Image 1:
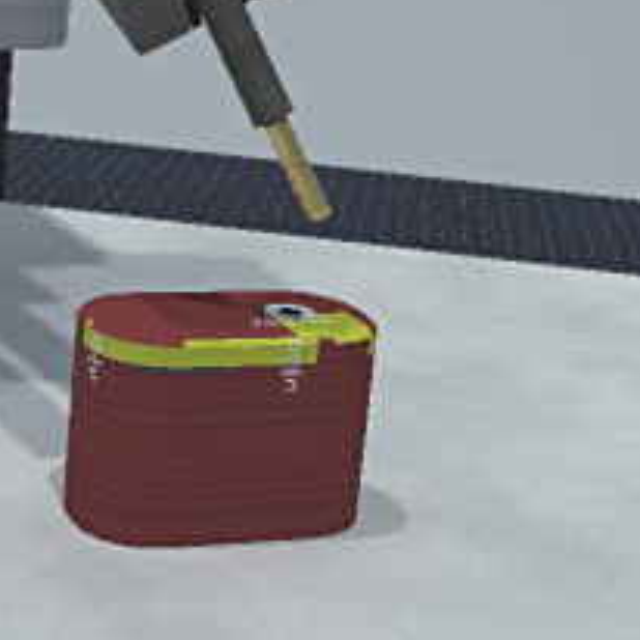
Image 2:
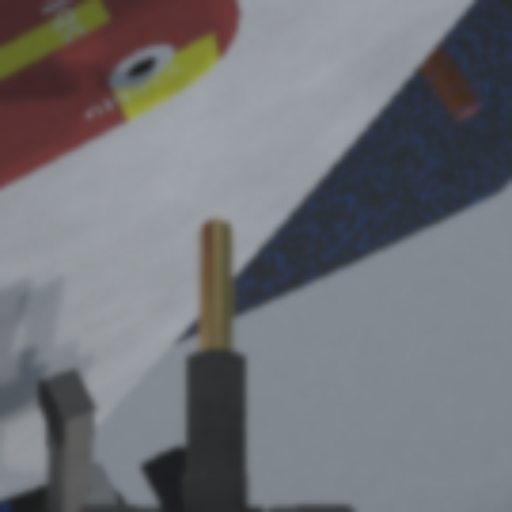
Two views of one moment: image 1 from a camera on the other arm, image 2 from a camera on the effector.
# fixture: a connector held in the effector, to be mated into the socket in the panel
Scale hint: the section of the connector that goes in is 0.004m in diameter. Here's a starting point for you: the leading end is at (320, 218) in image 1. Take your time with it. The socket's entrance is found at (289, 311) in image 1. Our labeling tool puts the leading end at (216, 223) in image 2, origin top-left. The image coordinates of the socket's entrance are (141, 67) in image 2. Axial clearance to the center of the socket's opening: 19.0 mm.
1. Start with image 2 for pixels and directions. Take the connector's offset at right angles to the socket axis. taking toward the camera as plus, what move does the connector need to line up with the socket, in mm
+10.2 mm
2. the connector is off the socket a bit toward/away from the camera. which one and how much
away, 10.2 mm
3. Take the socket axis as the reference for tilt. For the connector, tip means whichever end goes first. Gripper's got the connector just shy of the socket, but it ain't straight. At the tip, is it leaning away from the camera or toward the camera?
Away
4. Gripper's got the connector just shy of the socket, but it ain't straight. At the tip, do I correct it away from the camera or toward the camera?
Toward
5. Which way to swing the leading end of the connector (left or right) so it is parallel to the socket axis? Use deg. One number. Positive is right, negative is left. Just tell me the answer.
-27
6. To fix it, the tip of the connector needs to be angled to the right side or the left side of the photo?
It needs to be angled to the left side.
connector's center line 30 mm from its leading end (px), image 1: (242, 51)
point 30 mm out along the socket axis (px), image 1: (307, 138)
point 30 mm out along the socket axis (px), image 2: (264, 277)
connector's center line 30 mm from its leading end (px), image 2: (216, 456)
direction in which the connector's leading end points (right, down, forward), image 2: [0.00, -0.79, 0.62]
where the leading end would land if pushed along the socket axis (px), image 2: (145, 100)
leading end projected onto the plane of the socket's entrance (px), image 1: (309, 330)
